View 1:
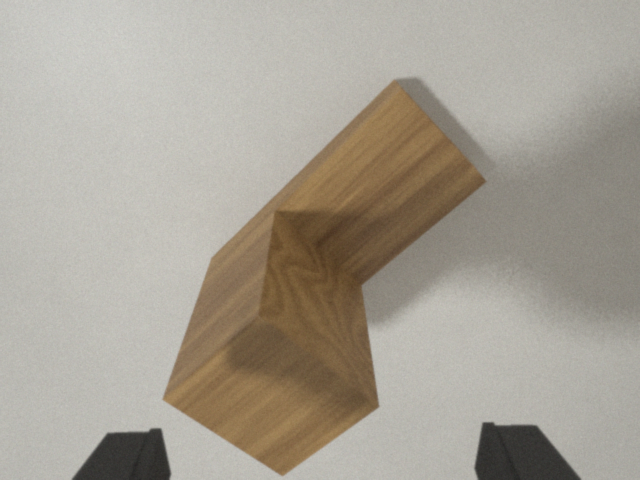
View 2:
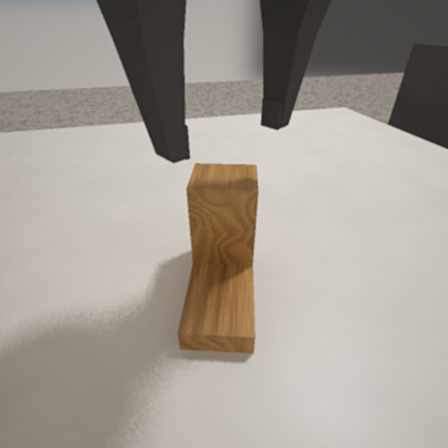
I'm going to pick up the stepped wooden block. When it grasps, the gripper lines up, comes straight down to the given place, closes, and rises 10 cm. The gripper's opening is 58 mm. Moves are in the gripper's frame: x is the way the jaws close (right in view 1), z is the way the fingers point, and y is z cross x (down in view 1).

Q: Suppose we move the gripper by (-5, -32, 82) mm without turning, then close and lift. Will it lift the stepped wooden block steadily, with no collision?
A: No.
